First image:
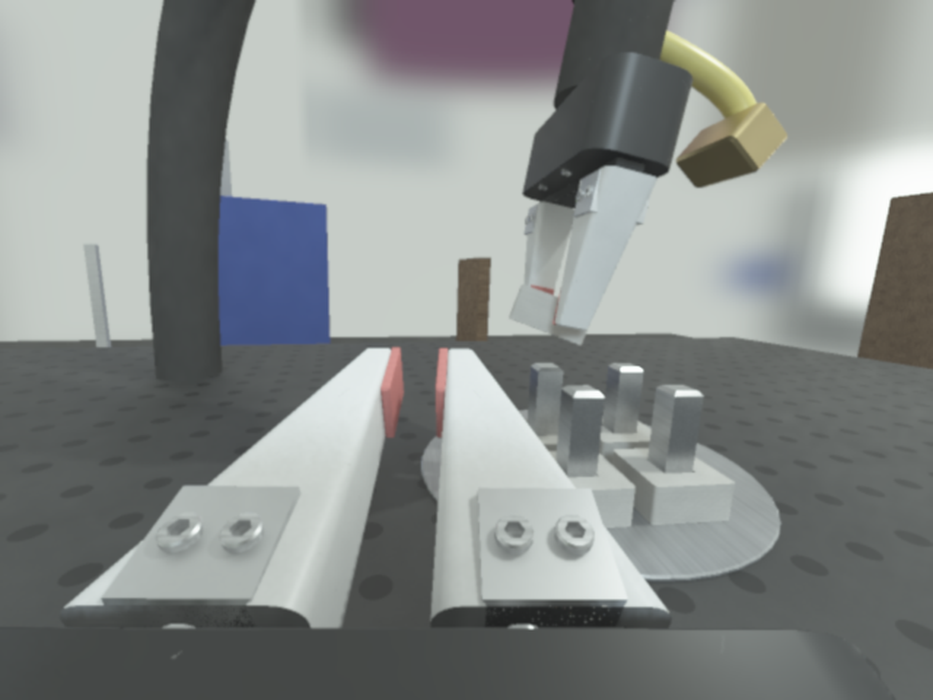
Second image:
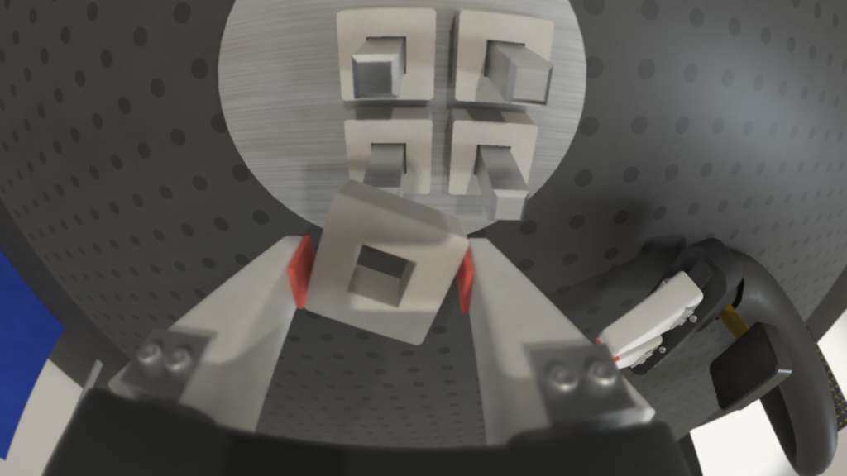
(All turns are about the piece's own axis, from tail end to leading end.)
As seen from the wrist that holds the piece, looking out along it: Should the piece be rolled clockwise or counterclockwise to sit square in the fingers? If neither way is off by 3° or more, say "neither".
counterclockwise
